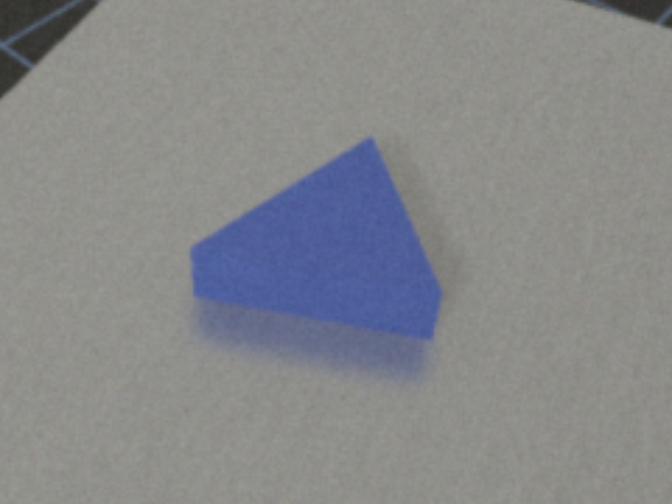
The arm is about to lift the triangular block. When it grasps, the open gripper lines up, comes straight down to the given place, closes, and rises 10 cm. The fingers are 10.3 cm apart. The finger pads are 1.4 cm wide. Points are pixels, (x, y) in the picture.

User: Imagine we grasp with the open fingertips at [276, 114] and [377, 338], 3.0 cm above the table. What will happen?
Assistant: The fingers miss it, and close on air.
